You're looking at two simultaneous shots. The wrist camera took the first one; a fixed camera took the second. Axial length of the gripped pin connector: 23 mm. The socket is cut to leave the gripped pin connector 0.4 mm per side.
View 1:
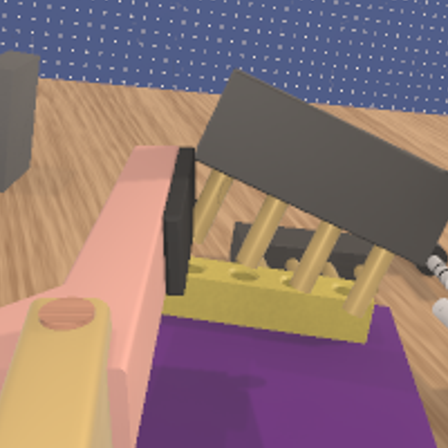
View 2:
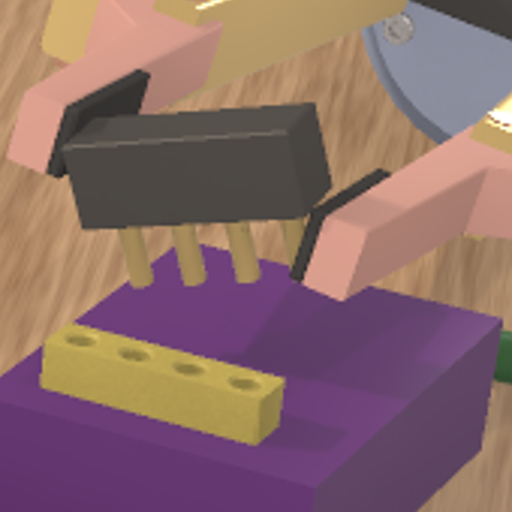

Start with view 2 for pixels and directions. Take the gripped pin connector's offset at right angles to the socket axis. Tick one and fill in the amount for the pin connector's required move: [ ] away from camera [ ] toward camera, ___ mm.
Toward camera, 13.2 mm
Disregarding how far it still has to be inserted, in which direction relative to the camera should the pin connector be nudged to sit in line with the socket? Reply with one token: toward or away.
toward
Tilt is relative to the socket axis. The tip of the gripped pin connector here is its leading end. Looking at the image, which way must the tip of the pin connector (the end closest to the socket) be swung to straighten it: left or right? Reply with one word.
left
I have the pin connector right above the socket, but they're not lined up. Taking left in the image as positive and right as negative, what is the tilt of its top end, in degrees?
19°
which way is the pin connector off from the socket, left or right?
right
